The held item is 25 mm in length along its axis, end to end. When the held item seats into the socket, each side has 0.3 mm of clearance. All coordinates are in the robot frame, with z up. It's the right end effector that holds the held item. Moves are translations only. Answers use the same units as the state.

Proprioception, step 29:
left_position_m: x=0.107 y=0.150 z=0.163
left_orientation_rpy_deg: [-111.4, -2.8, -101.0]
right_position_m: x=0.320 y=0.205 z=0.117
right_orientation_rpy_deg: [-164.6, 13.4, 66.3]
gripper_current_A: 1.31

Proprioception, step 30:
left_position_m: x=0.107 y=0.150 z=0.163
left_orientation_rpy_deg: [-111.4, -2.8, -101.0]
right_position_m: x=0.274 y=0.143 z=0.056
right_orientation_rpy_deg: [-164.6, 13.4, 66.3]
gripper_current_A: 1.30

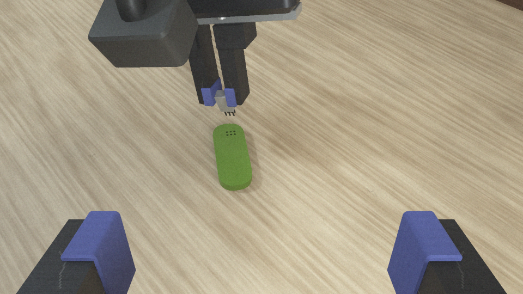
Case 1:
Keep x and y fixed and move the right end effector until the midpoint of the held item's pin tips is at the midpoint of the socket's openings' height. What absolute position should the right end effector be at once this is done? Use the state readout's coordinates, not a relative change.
x=0.274 y=0.143 z=0.025
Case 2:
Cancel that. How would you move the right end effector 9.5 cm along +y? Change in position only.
x=0.000 y=0.095 z=0.000
